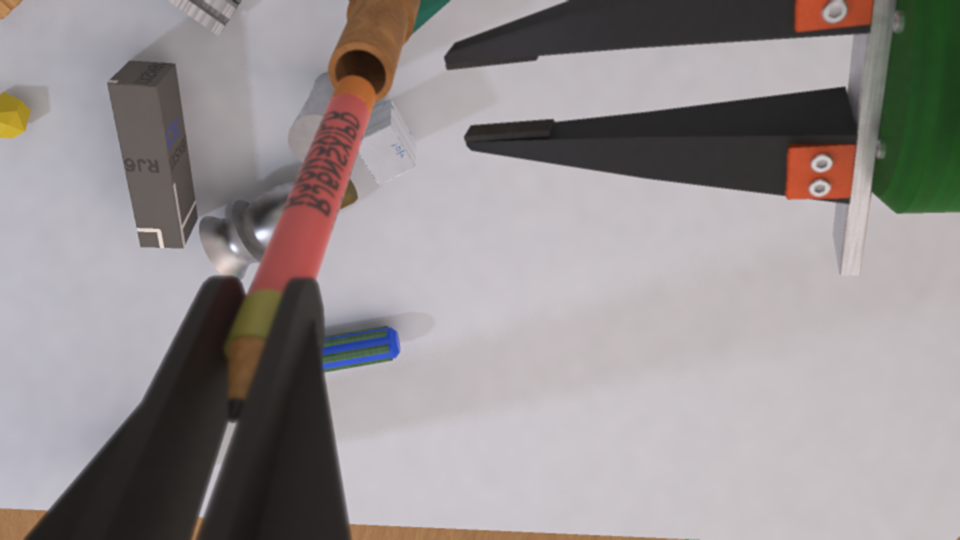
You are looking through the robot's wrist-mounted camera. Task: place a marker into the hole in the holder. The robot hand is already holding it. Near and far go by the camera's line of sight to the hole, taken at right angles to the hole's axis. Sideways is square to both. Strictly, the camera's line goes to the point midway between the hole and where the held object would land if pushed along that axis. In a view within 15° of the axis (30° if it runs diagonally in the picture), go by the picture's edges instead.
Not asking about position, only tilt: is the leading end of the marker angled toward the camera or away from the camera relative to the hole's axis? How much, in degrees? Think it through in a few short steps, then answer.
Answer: If it were straight, the marker would be seen about 28° from end-on
It's seen about 30° from end-on
Its rear end leans 30 - 28 = 2° away from the camera, so its leading end points toward the camera
Answer: toward, 2°

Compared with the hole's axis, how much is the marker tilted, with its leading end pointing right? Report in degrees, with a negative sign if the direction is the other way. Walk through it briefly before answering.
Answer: Leading end at x=356, y=92
50 mm back along its center line: x=319, y=189
If it were straight, that would be at x=323, y=183
The difference has a component of 2.1 px left
At about 4.19 px/mm, that's 2.1 / 4.19 = 0.5 mm
Its rear end leans asin(0.5 / 50) = 1° that way, so its leading end points right
Answer: 1

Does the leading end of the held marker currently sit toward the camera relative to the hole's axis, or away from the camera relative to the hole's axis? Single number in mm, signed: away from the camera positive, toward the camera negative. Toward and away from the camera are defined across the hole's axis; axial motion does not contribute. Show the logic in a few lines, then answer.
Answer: Leading end at x=356, y=92, hole at x=360, y=74
Gap along the axis ≈ 0.4 mm
Pushed straight in, it lands at x=356, y=92
Its miss has a component of 18.4 px away from the camera
Scale that way ≈ 3.04 px/mm
Offset = 18.4 / 3.04 = 6.1 mm
Answer: 6.1
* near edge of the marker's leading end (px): x=361, y=78
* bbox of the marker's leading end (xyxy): [339, 77, 372, 108]
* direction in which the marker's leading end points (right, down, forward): [0.05, -0.67, 0.74]
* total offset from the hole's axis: 6.1 mm
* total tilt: 2°
